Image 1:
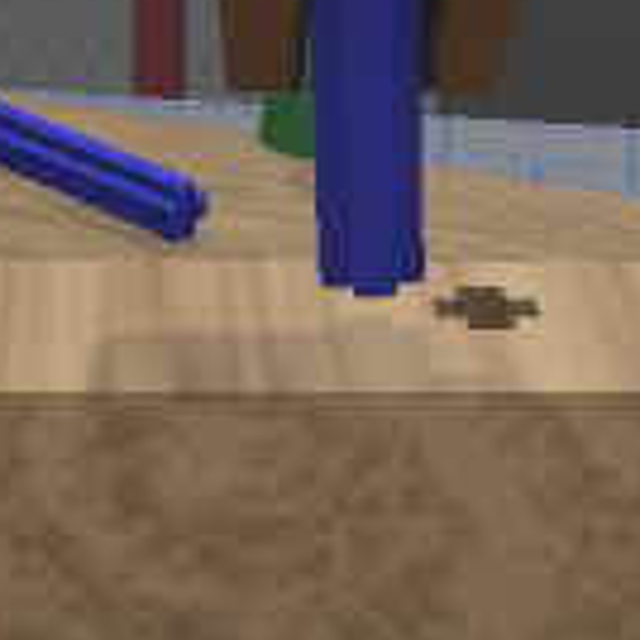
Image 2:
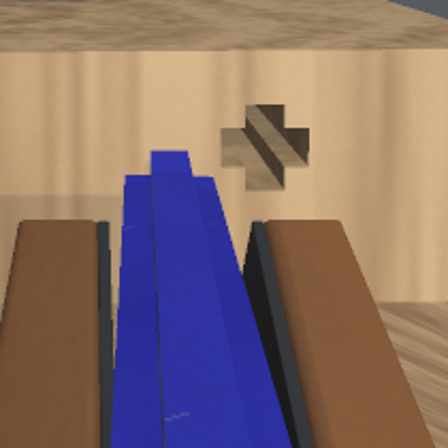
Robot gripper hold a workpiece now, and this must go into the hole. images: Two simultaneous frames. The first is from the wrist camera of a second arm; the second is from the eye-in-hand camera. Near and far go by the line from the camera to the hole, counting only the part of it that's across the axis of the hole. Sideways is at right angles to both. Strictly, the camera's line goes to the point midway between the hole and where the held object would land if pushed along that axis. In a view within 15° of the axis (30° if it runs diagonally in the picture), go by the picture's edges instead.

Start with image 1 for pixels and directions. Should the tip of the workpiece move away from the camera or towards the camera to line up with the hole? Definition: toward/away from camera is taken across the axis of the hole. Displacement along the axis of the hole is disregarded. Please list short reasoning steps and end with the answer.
Image 1: tip at (371, 279), hole at (485, 307)
Image 2: tip at (168, 192), hole at (265, 147)
Let g be the gap along the axis, d the offset away from image 1's camera, and s the offset to the right in image 1
s ≈ -10.9 mm
In image 1 it looks 1.8 mm out along the axis: 0.91 g + 0.4 d + 0.01 s = 1.8
In image 2 it looks -2.2 mm out along the axis: 0.37 g - 0.66 d + 0.66 s = -2.2
Solving: g = 4.4 mm, d = -5.1 mm
Answer: Away

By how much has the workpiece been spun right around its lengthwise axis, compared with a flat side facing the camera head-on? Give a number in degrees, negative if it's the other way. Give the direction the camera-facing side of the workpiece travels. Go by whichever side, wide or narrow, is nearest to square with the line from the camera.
5

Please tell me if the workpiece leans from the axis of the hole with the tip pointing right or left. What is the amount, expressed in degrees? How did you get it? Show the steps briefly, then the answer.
Tip at (371, 279)
20 mm back along its center line: (365, 73)
If it were straight, that would be at (381, 73)
The difference has a component of 15.7 px left
At about 11.22 px/mm, that's 15.7 / 11.22 = 1.4 mm
Its rear end leans asin(1.4 / 20) = 4° that way, so its tip points right
Answer: Right, 4 deg
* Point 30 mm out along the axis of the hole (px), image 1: (507, 2)
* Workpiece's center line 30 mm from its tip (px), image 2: (185, 347)
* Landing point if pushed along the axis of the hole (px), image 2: (164, 178)
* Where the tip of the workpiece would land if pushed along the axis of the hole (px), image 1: (369, 322)
